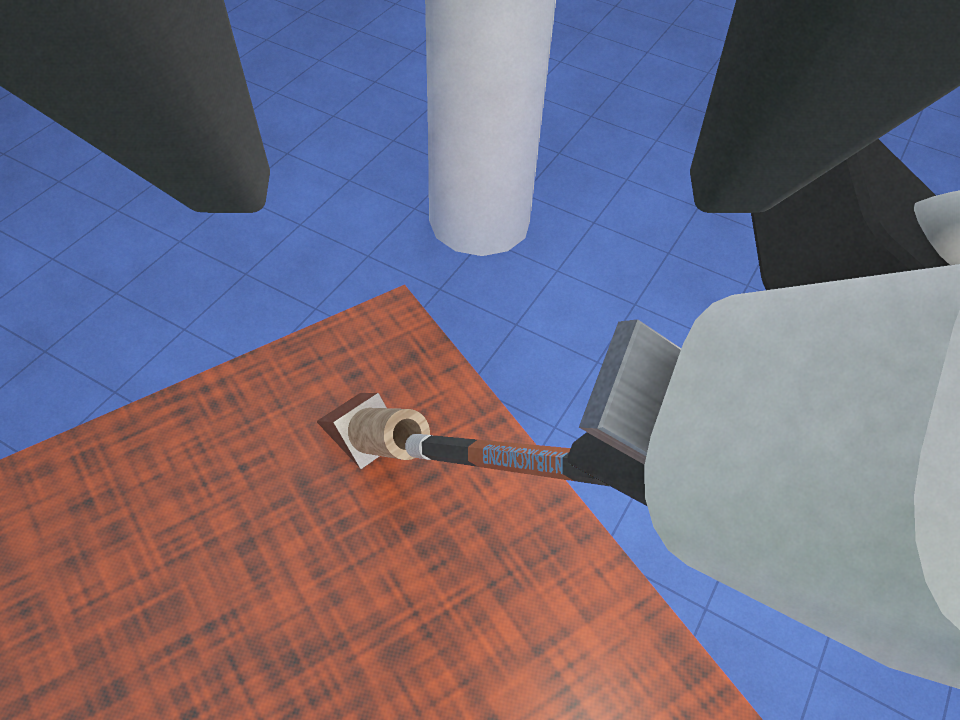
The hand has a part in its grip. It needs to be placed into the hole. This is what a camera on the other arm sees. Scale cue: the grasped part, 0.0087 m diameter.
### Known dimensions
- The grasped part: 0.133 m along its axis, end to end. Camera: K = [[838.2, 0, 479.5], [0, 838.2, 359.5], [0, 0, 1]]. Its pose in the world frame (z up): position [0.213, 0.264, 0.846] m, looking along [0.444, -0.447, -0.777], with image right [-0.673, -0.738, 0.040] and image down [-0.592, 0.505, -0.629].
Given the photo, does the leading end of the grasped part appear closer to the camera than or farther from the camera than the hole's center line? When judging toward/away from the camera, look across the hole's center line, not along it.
closer
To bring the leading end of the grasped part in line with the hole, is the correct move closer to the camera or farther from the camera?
farther
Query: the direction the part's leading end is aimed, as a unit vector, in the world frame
[0.70, 0.00, -0.72]
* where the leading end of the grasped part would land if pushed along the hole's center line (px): (403, 444)
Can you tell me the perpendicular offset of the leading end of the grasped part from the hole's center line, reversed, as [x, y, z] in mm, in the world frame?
[1.6, -3.3, 1.5]
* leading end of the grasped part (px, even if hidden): (415, 445)
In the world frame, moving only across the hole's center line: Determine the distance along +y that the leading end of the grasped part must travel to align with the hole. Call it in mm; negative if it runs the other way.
-3.3
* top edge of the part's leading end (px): (416, 436)
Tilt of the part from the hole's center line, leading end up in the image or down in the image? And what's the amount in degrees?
0°
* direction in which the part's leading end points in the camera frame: [-0.50, 0.04, 0.87]
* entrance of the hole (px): (407, 434)
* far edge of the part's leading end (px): (423, 446)
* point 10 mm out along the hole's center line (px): (418, 435)
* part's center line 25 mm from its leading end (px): (446, 449)
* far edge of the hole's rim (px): (421, 435)
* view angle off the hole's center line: 25°
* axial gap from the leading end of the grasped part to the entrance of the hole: 10.3 mm
